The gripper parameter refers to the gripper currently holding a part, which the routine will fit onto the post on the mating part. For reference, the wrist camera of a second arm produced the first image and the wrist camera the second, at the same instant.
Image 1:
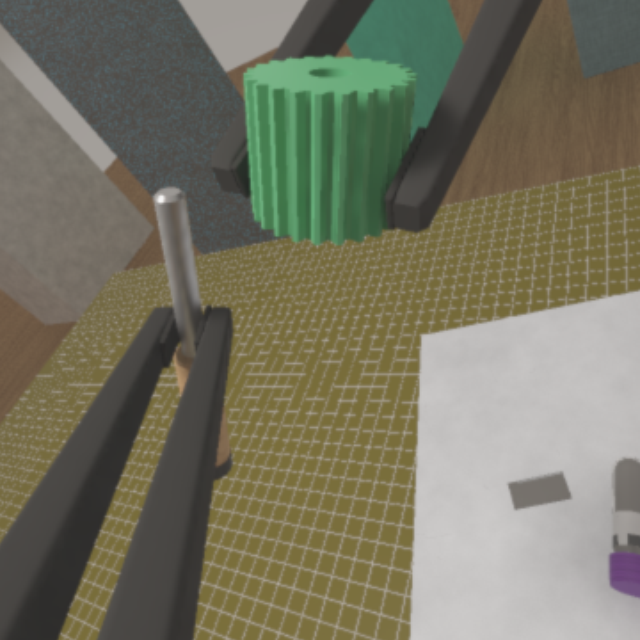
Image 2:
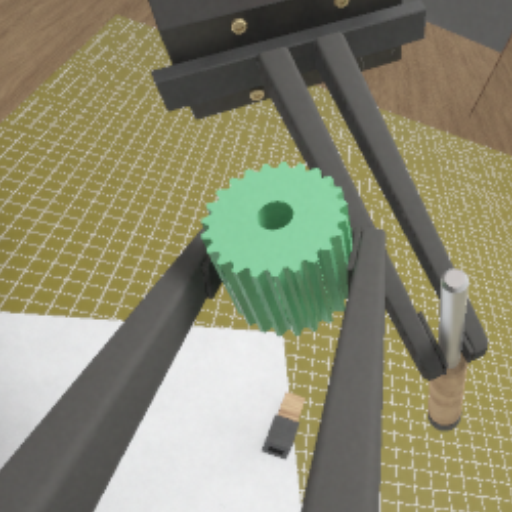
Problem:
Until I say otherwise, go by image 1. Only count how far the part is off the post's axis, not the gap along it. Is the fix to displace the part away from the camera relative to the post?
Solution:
Yes
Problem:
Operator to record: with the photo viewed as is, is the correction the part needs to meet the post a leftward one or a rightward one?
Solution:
Leftward
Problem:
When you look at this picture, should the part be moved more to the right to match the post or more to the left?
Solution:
left
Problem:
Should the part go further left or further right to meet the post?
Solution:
left
